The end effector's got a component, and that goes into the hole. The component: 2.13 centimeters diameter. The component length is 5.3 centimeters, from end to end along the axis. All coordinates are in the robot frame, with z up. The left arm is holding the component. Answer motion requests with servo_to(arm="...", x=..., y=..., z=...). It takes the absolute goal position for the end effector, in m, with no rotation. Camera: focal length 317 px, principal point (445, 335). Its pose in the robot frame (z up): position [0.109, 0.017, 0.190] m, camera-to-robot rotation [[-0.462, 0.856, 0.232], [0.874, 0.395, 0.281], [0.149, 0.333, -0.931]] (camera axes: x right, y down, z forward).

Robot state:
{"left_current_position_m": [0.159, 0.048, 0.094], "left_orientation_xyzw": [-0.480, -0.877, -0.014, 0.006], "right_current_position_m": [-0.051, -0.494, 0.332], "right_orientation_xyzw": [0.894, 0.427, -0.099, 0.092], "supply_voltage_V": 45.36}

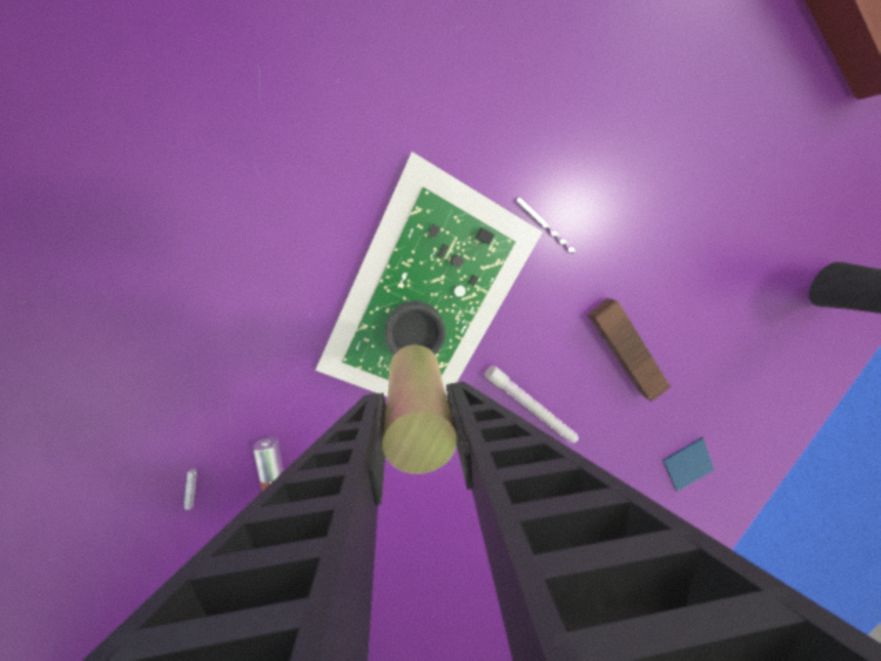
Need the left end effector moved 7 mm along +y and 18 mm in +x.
servo_to(arm="left", x=0.177, y=0.055, z=0.094)
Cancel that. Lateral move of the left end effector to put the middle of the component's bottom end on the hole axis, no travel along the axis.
servo_to(arm="left", x=0.157, y=0.050, z=0.094)
